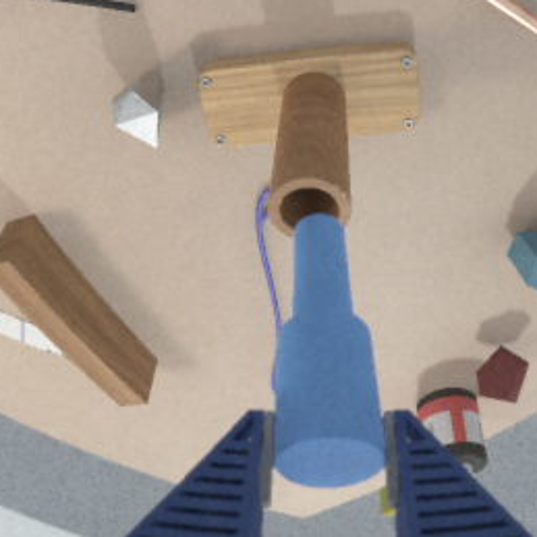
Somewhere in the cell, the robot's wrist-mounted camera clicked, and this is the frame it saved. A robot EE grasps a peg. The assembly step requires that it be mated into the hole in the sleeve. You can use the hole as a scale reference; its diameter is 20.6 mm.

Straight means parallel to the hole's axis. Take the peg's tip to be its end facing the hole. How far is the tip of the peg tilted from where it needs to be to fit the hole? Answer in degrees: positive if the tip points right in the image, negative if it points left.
-2°
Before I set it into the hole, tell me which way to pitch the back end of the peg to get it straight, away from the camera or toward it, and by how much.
Away from the camera by 6°
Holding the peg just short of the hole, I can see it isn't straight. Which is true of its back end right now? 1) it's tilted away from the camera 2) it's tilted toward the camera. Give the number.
2
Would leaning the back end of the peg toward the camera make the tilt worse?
Yes
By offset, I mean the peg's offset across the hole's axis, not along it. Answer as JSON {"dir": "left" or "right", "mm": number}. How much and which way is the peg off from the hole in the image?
{"dir": "right", "mm": 3.5}
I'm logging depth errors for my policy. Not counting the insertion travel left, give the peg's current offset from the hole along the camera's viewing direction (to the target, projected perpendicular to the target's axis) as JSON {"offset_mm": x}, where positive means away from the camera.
{"offset_mm": -5.4}
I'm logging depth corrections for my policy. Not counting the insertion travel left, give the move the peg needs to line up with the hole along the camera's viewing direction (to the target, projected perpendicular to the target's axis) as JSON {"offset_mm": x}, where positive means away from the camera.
{"offset_mm": 5.4}
